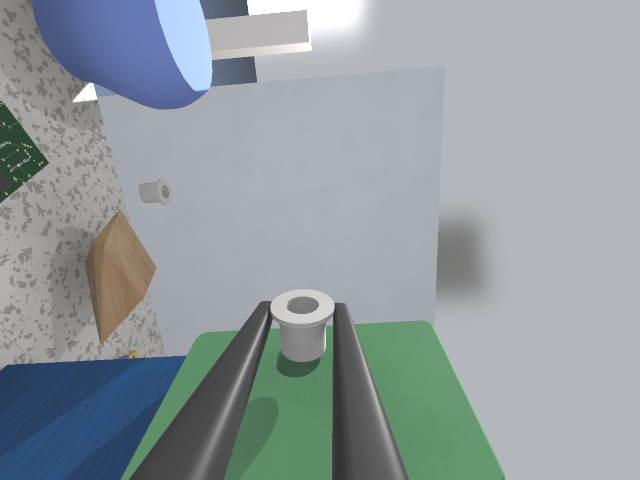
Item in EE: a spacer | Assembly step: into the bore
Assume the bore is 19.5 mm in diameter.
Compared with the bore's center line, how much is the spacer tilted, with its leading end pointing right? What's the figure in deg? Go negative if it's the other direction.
-5
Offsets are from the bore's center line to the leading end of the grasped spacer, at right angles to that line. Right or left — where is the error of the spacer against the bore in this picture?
Right
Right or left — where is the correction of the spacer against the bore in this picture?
Left
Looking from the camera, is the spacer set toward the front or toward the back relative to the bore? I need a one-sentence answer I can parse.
It is set toward the back.
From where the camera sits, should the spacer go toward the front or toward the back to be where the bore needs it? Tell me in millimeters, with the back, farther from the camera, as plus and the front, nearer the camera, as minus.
-2 mm
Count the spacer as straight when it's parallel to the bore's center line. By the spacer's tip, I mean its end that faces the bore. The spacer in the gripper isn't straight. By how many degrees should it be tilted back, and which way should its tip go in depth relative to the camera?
4°, tip away from the camera
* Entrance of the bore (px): (297, 359)
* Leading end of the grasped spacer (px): (303, 346)
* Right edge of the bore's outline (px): (320, 355)
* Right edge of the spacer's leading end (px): (325, 344)
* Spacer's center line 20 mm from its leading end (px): (302, 305)
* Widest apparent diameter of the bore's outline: 46 px
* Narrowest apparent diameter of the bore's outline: 34 px
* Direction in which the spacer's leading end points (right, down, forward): [0.00, 0.94, 0.34]
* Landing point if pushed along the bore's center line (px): (304, 354)
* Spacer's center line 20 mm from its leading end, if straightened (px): (298, 308)
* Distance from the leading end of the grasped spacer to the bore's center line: 4 mm
